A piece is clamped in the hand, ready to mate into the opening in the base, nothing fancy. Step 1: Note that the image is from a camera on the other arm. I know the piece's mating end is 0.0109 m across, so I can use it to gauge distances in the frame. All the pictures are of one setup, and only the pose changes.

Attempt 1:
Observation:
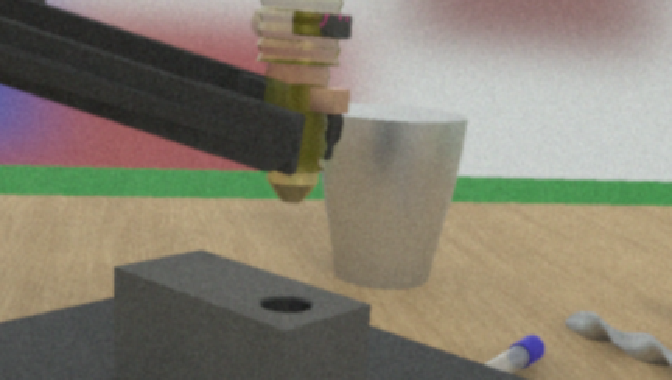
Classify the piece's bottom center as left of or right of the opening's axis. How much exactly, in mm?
0.0 mm
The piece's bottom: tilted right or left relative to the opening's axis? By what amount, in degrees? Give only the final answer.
0°
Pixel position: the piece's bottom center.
[291, 200]

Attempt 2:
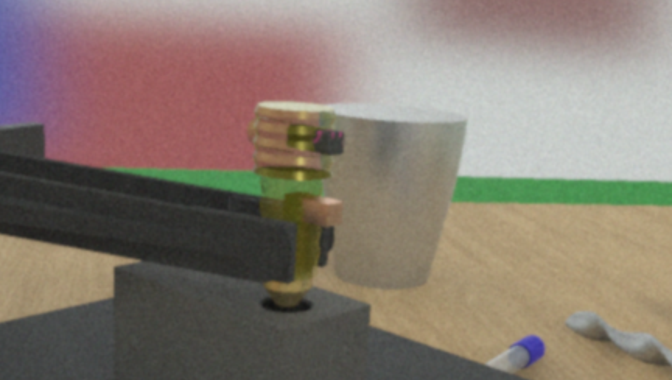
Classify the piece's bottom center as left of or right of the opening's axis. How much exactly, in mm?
0.0 mm
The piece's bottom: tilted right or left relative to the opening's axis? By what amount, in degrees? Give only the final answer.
0°
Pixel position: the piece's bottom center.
[286, 303]

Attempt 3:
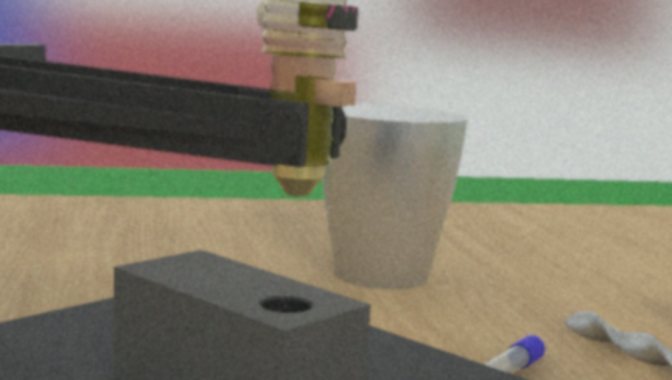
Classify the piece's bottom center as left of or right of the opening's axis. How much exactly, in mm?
1.1 mm right
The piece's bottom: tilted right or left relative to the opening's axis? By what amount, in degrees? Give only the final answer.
0°
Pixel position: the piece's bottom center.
[297, 194]

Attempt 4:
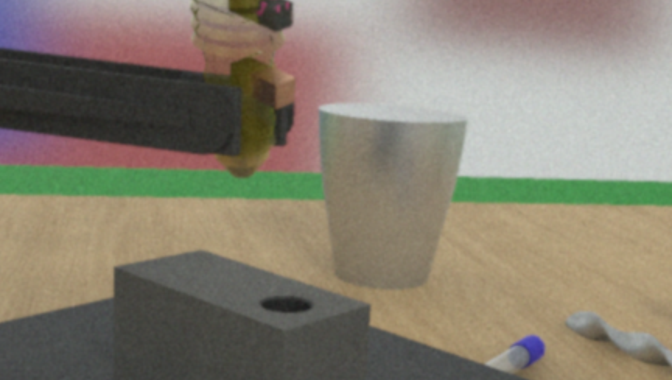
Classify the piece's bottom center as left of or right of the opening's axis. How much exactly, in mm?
10.4 mm left
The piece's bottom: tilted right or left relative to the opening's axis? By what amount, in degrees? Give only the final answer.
2° right
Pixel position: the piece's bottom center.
[242, 172]
